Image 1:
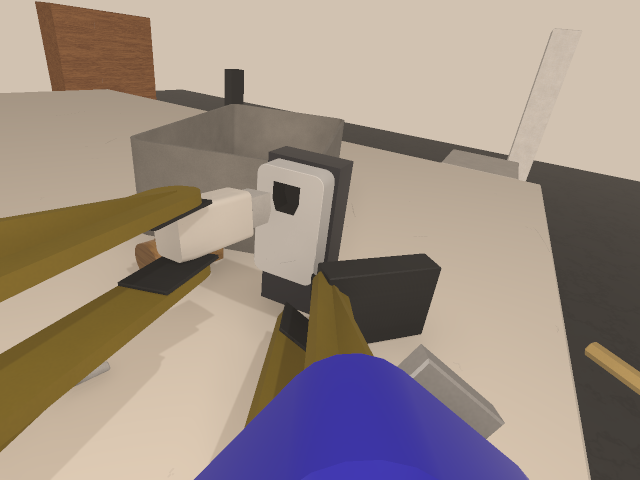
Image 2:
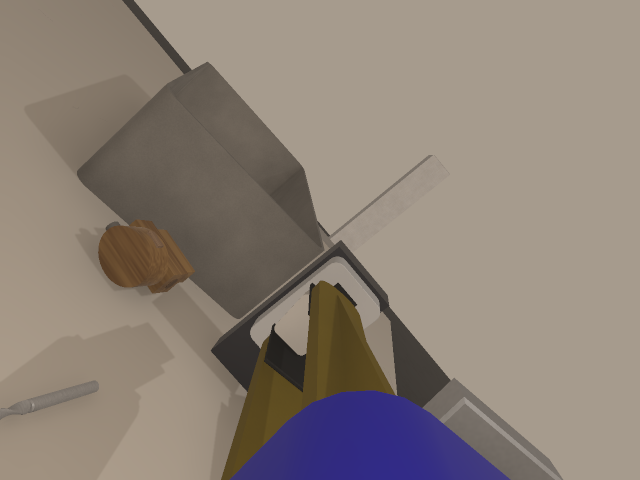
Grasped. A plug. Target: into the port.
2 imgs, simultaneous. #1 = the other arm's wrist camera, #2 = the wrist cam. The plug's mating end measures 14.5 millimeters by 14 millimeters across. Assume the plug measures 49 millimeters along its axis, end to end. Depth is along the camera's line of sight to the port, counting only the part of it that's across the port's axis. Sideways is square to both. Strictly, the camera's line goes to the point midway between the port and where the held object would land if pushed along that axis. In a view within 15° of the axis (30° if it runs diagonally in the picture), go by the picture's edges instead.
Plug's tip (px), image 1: (259, 205)
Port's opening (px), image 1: (285, 198)
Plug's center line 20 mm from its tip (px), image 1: (226, 215)
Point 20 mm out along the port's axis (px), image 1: (263, 211)
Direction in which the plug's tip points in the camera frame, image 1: [0.57, -0.29, 0.77]
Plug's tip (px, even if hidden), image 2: (326, 304)
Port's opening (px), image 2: (336, 302)
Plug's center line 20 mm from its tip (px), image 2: (318, 311)
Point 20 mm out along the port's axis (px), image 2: (333, 316)
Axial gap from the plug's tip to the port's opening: 15 mm
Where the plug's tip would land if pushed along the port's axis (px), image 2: (328, 295)
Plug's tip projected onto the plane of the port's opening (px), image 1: (276, 196)
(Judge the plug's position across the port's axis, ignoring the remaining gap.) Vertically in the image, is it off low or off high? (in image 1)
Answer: High
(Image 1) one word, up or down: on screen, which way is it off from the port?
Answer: up
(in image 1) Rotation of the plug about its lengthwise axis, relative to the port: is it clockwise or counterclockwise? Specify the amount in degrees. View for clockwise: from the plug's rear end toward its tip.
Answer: 8° counterclockwise
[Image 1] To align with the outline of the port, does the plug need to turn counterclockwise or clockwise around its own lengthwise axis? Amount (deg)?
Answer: 8° clockwise
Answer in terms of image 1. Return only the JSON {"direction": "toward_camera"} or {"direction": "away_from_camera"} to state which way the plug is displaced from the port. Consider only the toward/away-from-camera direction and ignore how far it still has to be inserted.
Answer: {"direction": "away_from_camera"}
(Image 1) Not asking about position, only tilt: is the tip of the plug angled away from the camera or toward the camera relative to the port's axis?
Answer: Toward
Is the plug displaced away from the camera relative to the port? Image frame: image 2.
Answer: No
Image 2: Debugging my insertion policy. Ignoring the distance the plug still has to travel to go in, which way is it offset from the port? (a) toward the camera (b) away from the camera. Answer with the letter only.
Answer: a
